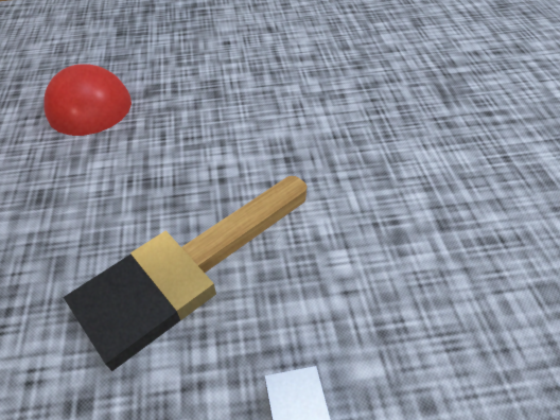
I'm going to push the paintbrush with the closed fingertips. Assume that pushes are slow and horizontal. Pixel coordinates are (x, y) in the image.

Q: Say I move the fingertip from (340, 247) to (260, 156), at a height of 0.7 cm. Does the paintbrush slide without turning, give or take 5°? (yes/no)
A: no
